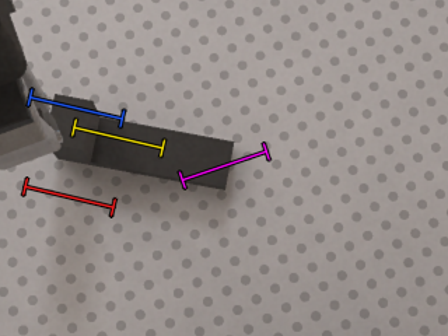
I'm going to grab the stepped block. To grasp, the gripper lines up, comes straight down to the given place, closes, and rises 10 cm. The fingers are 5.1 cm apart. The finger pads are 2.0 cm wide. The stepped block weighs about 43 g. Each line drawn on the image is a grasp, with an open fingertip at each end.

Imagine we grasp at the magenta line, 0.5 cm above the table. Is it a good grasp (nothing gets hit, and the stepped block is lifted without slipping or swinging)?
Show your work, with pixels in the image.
Open fingertips: (182, 180) and (266, 151)
Way in: a finger hits the stepped block at (176, 162).
Answer: No.
